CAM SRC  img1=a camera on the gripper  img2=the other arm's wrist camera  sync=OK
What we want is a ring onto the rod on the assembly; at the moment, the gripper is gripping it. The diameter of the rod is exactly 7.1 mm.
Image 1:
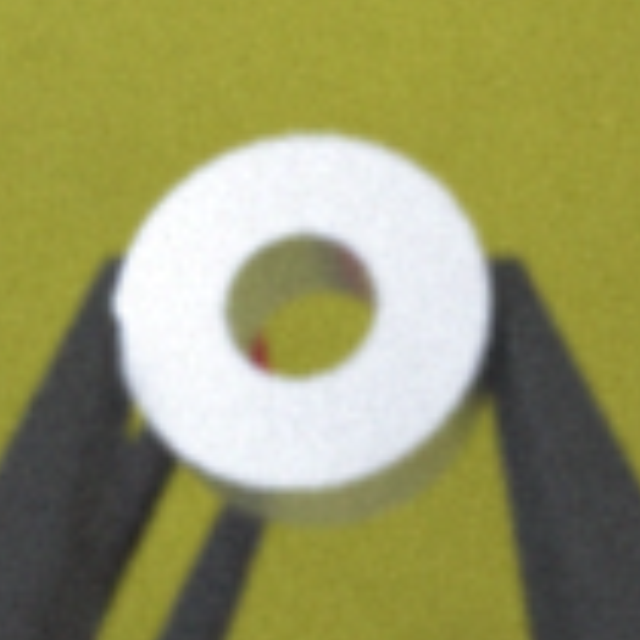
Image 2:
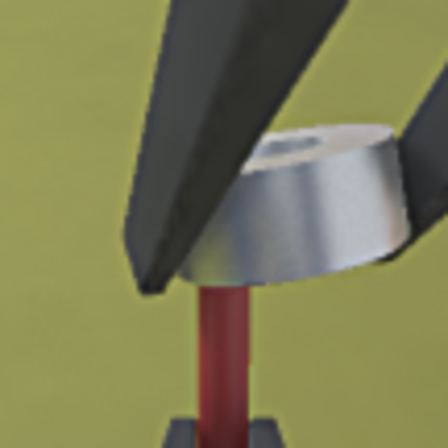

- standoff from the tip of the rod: 4.0 mm
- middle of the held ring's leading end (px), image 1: [322, 360]
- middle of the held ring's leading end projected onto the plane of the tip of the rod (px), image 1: [321, 370]

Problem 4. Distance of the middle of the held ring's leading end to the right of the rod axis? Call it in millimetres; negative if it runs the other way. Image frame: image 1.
8.8

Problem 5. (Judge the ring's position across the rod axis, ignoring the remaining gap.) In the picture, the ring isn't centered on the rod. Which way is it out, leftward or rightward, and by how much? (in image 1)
Rightward, 8.8 mm
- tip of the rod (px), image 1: [229, 349]
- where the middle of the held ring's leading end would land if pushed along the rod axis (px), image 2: [290, 279]
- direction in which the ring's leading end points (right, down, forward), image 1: [0.15, 0.50, 0.85]

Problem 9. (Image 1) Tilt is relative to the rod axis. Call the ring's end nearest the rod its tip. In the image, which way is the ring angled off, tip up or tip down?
Tip down

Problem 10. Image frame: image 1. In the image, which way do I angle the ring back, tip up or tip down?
Tip up

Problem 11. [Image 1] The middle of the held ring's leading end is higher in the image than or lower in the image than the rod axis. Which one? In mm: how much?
2.1 mm lower

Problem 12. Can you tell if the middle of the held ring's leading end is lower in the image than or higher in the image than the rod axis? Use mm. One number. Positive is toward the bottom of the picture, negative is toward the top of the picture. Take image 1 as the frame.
2.1
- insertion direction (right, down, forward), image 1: [0.01, 0.39, 0.92]

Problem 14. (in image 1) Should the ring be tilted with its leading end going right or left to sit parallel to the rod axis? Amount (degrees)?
8° left

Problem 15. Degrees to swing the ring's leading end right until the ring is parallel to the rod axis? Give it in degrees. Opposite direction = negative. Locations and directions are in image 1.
-8
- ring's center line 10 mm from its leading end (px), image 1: [306, 321]
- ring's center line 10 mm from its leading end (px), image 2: [278, 177]
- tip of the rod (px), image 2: [223, 283]
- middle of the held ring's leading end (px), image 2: [290, 250]
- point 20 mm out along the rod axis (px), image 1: [216, 293]
